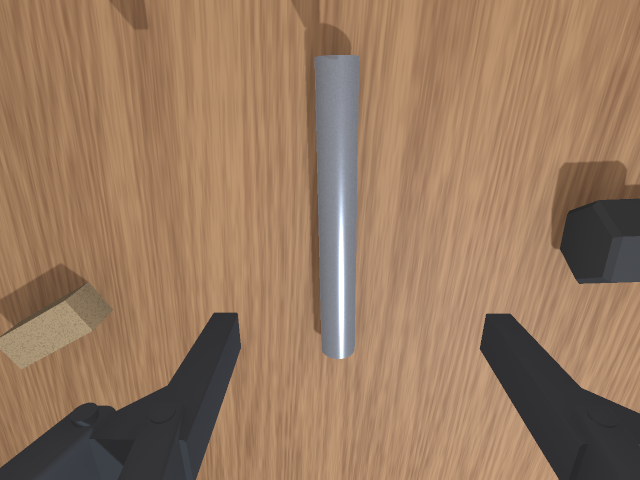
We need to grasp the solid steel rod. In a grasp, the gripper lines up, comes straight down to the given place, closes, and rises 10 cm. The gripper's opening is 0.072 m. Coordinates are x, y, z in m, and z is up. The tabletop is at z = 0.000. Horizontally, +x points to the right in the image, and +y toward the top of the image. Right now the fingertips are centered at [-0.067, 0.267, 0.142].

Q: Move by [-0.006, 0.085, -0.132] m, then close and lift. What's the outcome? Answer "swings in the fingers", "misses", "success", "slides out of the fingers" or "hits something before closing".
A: swings in the fingers

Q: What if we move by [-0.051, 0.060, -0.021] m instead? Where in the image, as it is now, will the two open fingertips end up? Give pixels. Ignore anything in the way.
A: [66, 116] and [311, 114]

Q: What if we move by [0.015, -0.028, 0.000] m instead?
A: [293, 404] and [516, 406]

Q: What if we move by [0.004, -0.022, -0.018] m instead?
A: [265, 352] and [462, 353]

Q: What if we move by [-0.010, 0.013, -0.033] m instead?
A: [229, 248] and [425, 248]
